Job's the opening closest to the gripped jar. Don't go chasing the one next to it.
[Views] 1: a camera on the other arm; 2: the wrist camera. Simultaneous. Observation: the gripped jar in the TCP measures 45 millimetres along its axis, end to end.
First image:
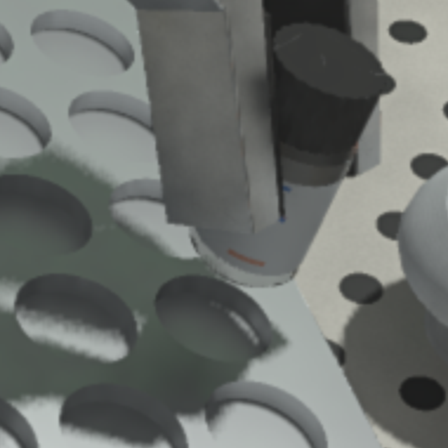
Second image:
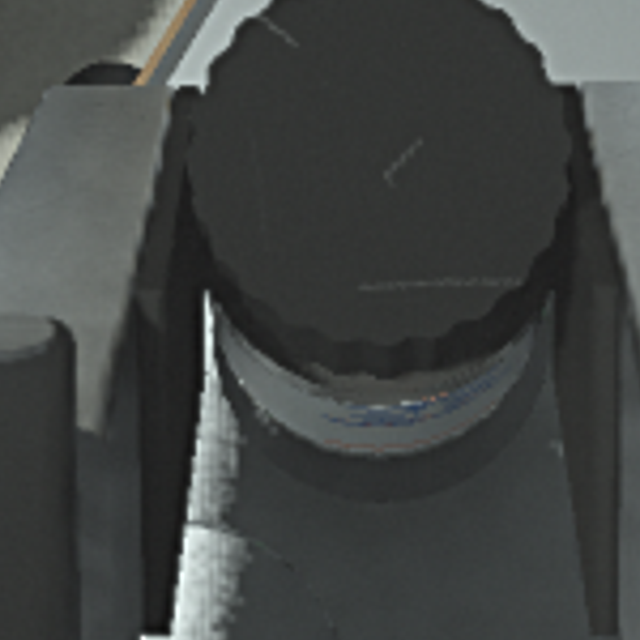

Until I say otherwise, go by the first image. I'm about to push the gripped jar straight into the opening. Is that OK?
Yes. It's lined up and straight, so slide it straight in.
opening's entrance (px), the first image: [213, 317]
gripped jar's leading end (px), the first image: [241, 254]
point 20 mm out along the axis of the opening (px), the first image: [249, 241]
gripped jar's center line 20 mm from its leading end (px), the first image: [278, 172]
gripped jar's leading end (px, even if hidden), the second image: [376, 294]
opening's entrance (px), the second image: [381, 328]
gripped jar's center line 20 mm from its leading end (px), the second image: [377, 237]
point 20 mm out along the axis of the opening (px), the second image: [381, 277]
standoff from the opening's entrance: 16.1 mm
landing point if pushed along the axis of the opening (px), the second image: [377, 334]
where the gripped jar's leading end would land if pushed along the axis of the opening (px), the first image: [213, 315]
